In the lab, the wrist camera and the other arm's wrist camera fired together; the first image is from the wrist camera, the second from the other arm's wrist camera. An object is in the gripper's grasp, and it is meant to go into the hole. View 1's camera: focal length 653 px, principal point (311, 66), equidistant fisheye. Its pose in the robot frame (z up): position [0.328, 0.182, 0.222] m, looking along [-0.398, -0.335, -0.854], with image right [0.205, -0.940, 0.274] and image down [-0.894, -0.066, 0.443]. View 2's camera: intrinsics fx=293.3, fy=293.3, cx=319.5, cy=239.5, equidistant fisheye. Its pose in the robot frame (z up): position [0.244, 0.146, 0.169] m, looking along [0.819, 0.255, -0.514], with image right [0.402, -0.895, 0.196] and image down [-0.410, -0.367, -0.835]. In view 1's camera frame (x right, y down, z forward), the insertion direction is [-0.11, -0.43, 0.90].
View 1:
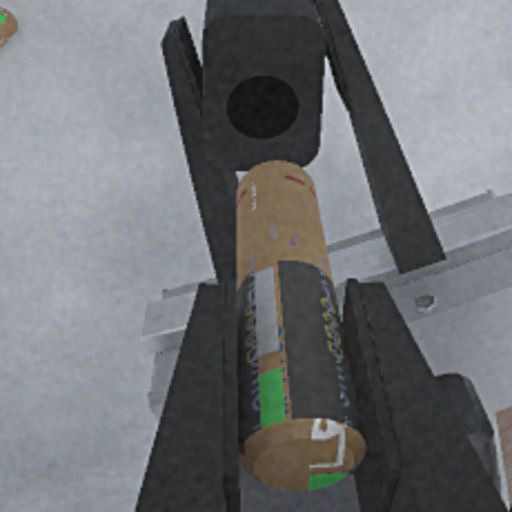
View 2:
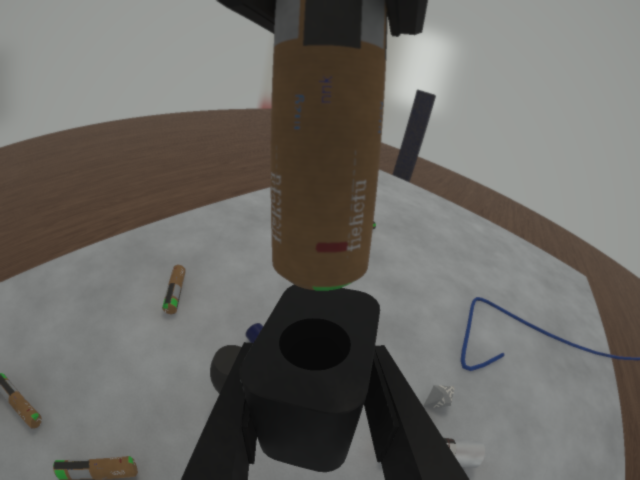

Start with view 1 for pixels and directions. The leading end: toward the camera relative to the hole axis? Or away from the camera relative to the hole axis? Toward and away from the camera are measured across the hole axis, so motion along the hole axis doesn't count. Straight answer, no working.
away

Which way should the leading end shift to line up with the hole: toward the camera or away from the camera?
toward

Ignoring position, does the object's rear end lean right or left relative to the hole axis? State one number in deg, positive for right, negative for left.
-1

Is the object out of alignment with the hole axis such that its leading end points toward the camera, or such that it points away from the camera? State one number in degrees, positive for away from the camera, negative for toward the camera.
4

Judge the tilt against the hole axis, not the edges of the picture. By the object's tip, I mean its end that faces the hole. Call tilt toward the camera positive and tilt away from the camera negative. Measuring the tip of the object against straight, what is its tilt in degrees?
-4°
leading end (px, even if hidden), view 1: (276, 190)
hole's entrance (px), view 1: (262, 108)
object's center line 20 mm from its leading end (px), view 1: (284, 275)
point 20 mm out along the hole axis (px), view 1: (269, 175)
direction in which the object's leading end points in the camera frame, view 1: [-0.10, -0.36, 0.93]
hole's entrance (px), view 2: (315, 342)
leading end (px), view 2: (319, 270)
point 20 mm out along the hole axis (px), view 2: (319, 238)
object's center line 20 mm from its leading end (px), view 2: (327, 98)
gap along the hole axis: 17.9 mm
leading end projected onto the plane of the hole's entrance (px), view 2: (315, 362)
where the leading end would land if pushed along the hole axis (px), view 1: (269, 129)

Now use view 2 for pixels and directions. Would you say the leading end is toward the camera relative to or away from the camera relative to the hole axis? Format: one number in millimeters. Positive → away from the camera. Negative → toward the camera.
-4.4

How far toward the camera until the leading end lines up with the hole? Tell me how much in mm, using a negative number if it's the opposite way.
-4.4
